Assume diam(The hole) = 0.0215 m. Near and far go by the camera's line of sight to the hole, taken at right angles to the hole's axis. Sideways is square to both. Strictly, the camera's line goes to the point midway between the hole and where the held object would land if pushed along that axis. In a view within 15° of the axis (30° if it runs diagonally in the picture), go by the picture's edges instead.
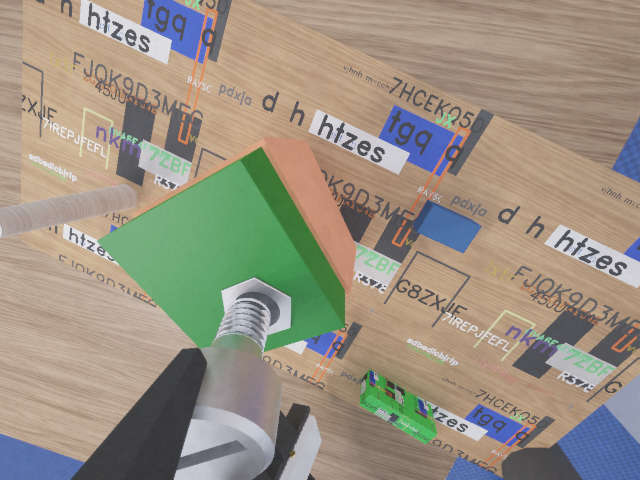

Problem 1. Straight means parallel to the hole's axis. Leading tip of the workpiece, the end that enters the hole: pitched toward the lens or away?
Away
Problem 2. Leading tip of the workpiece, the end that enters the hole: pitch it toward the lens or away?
Toward the lens
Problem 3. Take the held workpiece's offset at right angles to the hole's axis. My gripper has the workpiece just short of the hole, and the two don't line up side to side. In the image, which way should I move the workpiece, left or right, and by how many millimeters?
Right, 2.3 mm
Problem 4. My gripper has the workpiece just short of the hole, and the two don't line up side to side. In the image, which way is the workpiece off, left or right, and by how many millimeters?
Left, 2.3 mm
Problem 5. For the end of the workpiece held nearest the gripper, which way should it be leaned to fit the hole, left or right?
left
